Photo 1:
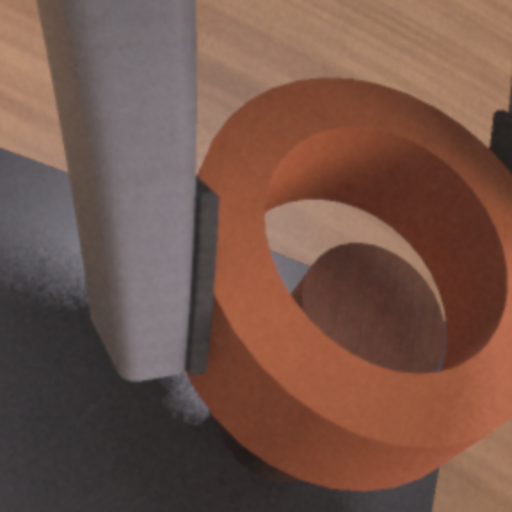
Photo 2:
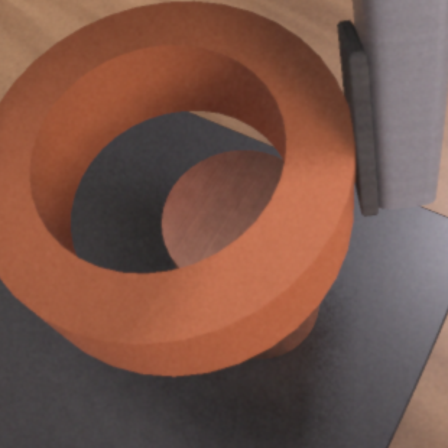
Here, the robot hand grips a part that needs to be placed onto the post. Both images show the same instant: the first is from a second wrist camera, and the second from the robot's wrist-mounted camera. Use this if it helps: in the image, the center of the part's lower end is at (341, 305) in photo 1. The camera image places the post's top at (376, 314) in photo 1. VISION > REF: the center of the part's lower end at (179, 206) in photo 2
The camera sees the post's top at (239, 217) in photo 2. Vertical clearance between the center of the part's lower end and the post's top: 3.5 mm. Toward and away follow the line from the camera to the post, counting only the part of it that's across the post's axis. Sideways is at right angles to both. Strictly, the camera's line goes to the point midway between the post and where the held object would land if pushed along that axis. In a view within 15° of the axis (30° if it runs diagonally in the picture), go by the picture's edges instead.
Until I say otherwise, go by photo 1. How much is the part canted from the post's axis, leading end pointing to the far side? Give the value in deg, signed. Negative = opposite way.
2
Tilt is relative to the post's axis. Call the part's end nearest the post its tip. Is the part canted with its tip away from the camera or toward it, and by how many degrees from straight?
Tip away from the camera, 2°
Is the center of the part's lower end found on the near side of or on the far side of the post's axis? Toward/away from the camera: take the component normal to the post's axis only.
near side
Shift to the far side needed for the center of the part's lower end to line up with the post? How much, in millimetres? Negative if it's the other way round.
5.5
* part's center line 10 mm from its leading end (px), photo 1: (381, 255)
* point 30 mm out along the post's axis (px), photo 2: (204, 48)
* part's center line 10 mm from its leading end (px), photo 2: (159, 162)
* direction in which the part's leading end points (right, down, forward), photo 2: [0.07, 0.56, 0.83]
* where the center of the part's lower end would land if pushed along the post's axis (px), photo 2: (184, 220)
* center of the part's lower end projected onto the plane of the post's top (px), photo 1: (327, 321)
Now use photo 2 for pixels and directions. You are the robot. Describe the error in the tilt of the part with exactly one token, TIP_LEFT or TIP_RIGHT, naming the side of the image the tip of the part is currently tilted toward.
TIP_RIGHT
